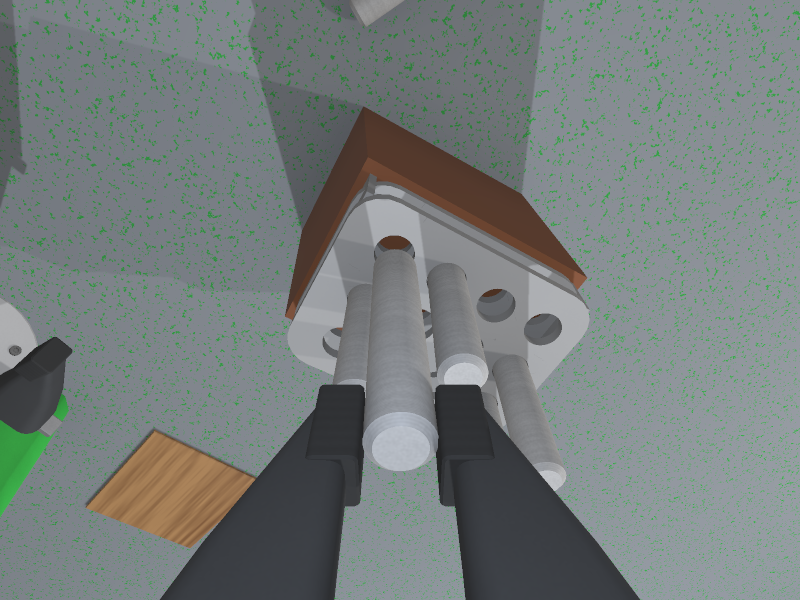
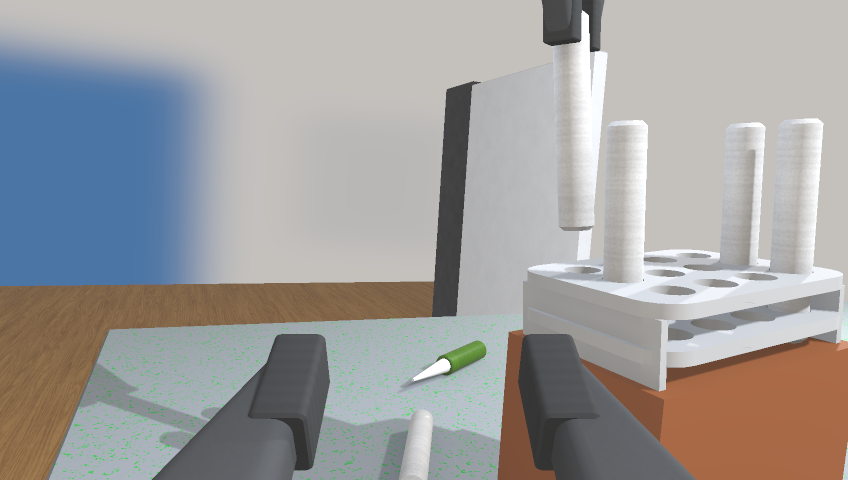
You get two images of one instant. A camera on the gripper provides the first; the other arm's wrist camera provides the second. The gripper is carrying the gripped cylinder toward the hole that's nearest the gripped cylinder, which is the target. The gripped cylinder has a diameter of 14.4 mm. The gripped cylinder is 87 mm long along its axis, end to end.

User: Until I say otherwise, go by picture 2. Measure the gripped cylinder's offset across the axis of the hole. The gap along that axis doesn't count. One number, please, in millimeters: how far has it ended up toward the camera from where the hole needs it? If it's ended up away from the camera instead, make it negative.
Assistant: -1.2 mm

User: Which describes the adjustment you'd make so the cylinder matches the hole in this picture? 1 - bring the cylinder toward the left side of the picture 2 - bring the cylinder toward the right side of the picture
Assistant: 2

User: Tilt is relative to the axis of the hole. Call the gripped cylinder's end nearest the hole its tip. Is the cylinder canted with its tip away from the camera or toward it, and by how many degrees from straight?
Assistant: Tip toward the camera, 2°

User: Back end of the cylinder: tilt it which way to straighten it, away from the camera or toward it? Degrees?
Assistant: Toward the camera, 2°

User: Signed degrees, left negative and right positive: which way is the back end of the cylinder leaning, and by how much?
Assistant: -3°

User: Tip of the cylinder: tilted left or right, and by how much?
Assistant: Right by 3°

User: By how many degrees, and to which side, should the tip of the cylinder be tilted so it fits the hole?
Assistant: 3° to the left
